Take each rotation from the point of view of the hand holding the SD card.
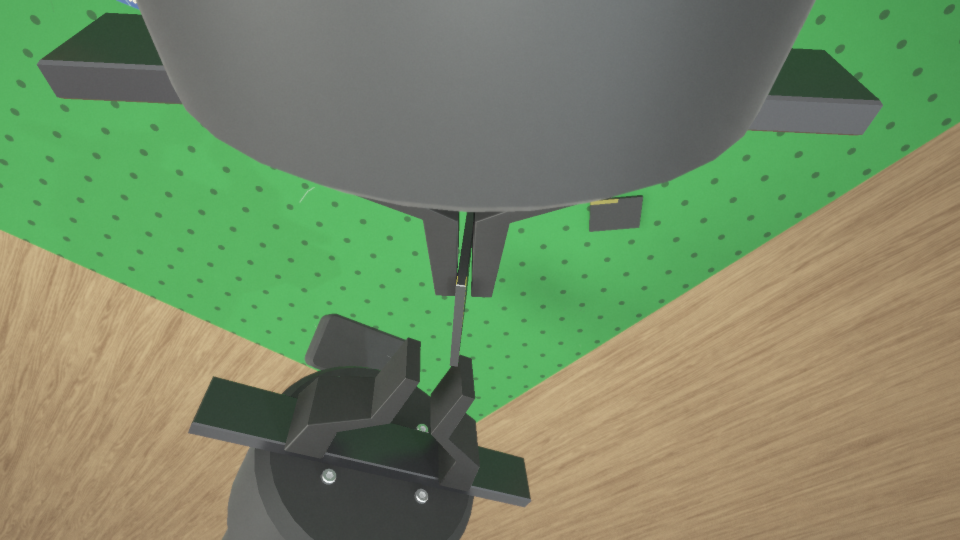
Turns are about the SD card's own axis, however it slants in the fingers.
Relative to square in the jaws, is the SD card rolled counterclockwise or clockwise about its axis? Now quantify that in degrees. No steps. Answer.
Clockwise, 4.2 deg
